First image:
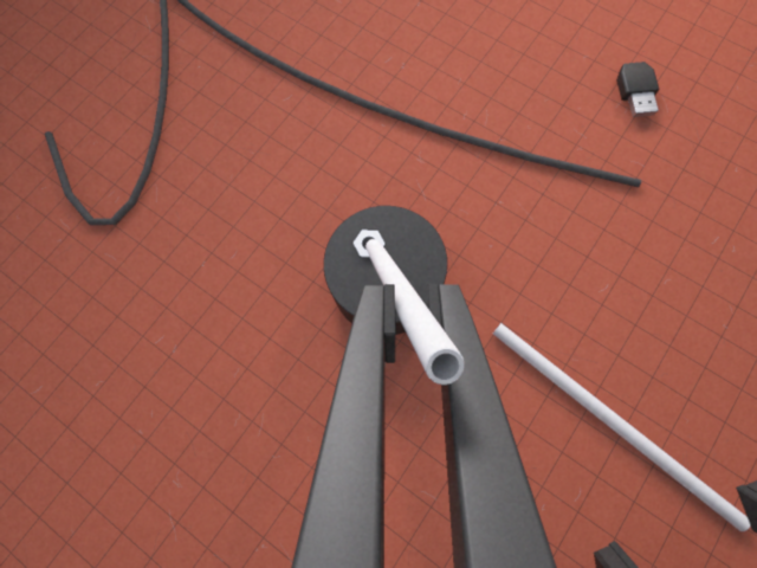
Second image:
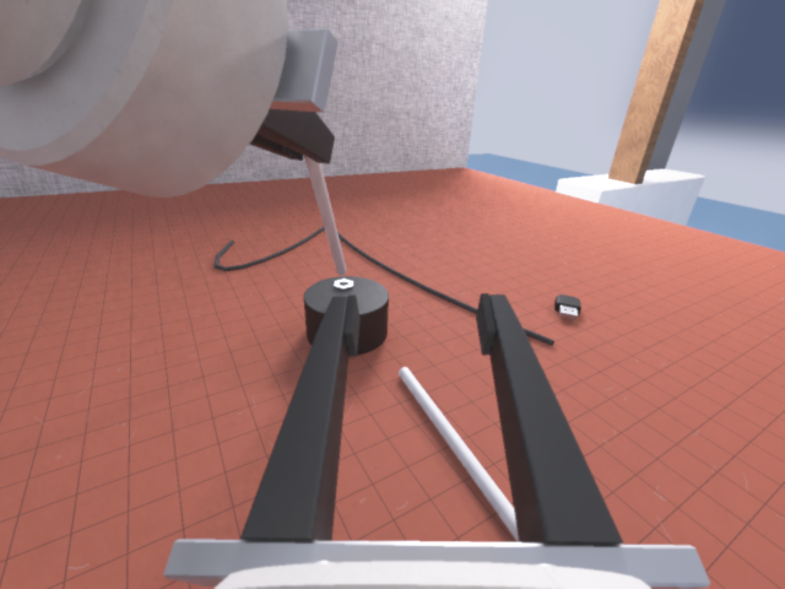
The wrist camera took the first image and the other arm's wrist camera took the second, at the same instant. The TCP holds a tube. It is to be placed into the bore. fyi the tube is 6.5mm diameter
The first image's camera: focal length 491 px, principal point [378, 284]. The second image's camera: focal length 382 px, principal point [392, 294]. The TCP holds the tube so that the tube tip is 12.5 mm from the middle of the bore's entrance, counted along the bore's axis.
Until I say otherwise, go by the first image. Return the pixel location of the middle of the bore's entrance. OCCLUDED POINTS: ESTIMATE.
[369, 243]
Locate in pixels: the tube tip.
[373, 246]
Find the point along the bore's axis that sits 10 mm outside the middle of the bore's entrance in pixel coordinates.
[367, 234]
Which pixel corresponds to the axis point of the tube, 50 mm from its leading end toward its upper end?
[387, 269]
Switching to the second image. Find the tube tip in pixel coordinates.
[341, 271]
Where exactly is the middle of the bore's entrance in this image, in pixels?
[343, 283]
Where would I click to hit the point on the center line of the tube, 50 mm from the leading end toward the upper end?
[327, 217]
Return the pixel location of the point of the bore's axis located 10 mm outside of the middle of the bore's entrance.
[343, 270]
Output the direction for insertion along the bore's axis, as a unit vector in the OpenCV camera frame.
[-0.04, 0.88, 0.47]
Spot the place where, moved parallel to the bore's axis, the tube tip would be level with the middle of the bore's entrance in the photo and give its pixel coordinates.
[342, 288]
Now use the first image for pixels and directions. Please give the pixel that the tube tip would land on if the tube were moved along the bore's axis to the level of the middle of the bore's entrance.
[374, 256]
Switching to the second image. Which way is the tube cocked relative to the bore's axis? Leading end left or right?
right
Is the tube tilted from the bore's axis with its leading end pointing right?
yes
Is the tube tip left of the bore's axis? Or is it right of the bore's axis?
left
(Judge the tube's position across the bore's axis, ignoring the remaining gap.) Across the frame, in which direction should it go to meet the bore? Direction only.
right
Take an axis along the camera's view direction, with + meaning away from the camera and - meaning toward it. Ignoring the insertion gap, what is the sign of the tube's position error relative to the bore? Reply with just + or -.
-
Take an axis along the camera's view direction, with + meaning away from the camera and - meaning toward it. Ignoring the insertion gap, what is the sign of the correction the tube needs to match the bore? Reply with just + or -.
+
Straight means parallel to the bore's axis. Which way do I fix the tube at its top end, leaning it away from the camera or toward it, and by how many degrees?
Away from the camera, 29.2°
